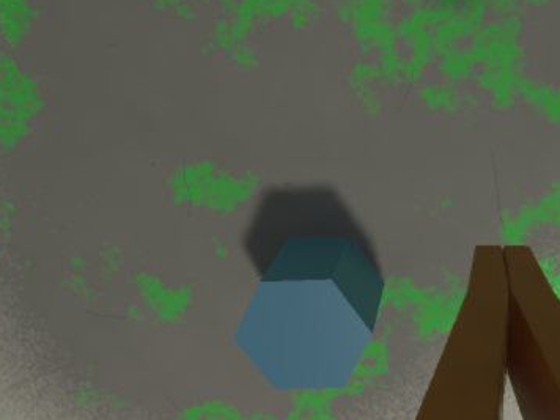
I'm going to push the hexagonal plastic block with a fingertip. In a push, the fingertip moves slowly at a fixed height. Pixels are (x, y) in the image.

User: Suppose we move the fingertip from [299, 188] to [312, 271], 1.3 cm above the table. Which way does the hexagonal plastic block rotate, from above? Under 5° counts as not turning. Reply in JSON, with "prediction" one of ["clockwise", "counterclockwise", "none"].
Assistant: {"prediction": "none"}
